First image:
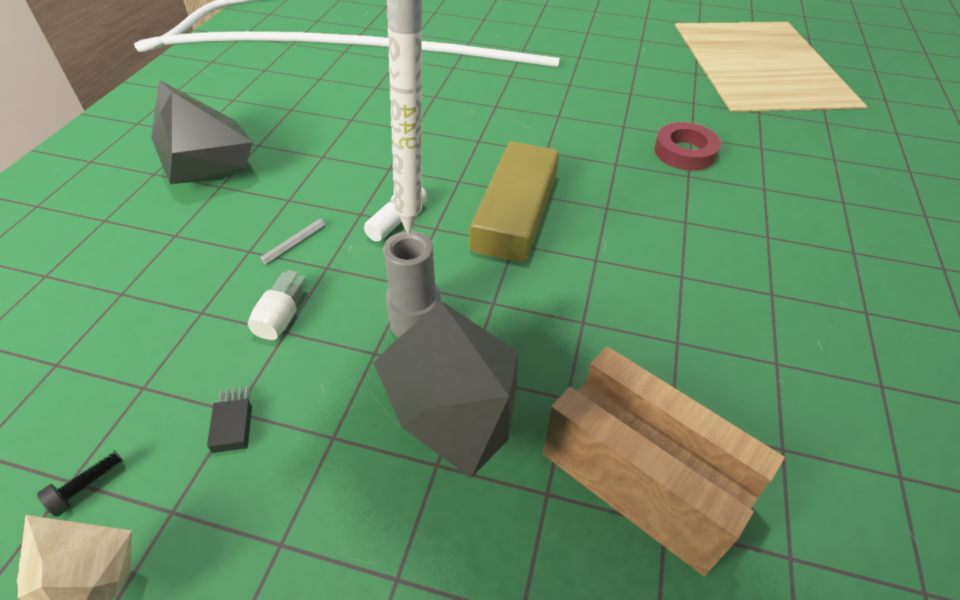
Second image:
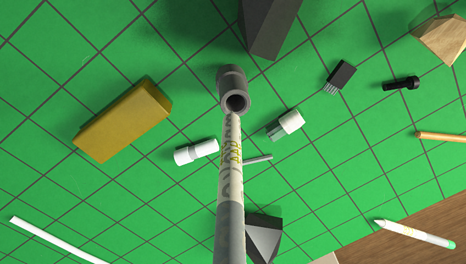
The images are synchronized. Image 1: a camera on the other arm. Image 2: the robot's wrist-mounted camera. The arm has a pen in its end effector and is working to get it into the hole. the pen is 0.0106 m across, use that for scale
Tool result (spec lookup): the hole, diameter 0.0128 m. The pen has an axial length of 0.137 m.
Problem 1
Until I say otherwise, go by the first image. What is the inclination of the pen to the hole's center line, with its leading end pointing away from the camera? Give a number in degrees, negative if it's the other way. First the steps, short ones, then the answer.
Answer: If it were straight, the pen would be seen about 48° from end-on
It's seen about 51° from end-on
Its rear end leans 51 - 48 = 3° further from the camera, so its leading end points nearer to the camera
Answer: -3

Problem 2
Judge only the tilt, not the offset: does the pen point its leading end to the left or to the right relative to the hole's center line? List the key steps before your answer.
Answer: Leading end at (408, 233)
50 mm back along its center line: (406, 122)
If it were straight, that would be at (397, 125)
The difference has a component of 9.6 px to the right
At about 2.88 px/mm, that's 9.6 / 2.88 = 3.3 mm
Its rear end leans asin(3.3 / 50) = 4° that way, so its leading end points to the left
Answer: left

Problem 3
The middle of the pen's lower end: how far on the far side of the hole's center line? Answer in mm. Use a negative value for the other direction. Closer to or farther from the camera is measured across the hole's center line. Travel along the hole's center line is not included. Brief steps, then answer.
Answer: The first image: leading end at (408, 233), hole at (408, 246)
The second image: leading end at (231, 111), hole at (235, 104)
Let g be the gap along the axis, d the offset away from the first image's camera, and s the offset to the right in the first image
s ≈ 0.8 mm
In the first image it looks 5.4 mm out along the axis: 0.73 g + 0.68 d = 5.4
In the second image it looks -3.4 mm across the axis (right is positive): -0.64 d - 0.76 s = -3.4
Solving: g = 3.3 mm, d = 4.4 mm
Answer: +4.4
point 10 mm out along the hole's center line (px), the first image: (406, 228)
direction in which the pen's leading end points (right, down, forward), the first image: [-0.07, 0.71, 0.70]
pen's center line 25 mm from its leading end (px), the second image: (231, 131)
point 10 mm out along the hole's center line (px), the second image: (236, 111)
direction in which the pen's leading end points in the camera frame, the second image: [0.00, -0.53, 0.85]
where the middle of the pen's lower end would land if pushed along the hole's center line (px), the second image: (231, 108)
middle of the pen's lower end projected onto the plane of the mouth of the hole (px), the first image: (409, 239)

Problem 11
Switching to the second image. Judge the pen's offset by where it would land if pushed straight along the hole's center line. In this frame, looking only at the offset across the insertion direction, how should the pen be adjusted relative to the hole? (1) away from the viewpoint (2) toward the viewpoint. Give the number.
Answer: 2
